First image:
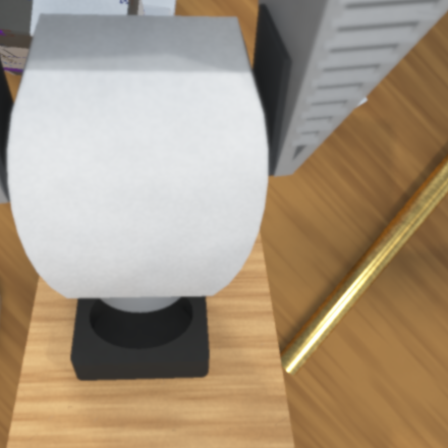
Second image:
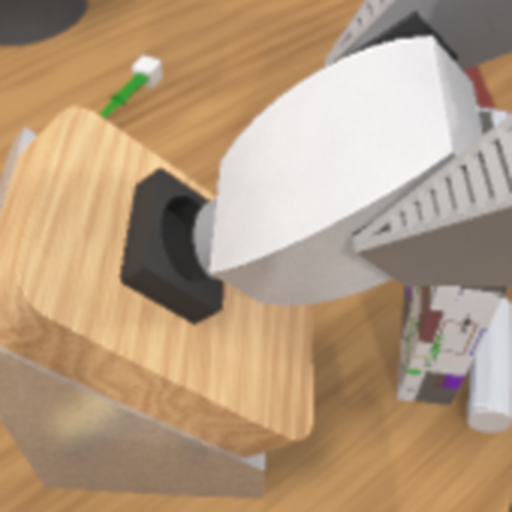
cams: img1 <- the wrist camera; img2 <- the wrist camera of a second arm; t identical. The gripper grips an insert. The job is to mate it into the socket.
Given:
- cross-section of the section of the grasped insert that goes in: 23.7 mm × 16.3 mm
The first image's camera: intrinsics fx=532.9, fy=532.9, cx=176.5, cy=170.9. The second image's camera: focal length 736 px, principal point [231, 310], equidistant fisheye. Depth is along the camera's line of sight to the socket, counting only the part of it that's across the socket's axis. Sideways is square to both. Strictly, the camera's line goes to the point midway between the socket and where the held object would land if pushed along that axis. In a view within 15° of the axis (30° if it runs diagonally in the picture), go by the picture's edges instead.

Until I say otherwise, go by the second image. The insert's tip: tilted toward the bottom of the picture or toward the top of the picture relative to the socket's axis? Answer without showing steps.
up

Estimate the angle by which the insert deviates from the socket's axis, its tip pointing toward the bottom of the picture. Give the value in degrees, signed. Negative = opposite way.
-2

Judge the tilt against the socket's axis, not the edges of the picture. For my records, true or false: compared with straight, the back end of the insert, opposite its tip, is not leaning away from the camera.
True

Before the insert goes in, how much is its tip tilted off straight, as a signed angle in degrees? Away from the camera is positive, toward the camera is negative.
+3°

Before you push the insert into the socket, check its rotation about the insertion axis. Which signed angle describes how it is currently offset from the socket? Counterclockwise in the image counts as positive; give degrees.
+2°

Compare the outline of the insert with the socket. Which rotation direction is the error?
Counterclockwise

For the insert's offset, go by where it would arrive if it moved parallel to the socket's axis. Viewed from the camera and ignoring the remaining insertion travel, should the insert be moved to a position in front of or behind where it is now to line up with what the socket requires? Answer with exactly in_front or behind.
in_front

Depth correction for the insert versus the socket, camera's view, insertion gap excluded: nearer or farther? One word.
nearer

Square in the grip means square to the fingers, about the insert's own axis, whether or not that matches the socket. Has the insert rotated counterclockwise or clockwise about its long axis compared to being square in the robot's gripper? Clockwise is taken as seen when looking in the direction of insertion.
clockwise

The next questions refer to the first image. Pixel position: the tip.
[140, 285]

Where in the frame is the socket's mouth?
[141, 313]

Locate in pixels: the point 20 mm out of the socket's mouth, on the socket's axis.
[135, 268]

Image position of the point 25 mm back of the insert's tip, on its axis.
[140, 223]

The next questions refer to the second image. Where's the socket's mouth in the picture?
[189, 237]

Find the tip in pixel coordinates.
[217, 242]

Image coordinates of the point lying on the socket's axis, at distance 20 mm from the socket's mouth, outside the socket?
[247, 200]

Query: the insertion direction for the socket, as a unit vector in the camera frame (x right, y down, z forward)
[-0.71, 0.37, 0.60]

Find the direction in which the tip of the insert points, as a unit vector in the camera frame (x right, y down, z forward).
[-0.71, 0.32, 0.63]

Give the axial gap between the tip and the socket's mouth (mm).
3.7

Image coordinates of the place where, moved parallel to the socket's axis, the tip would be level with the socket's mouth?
[207, 248]

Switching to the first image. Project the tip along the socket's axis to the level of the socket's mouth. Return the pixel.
[141, 293]
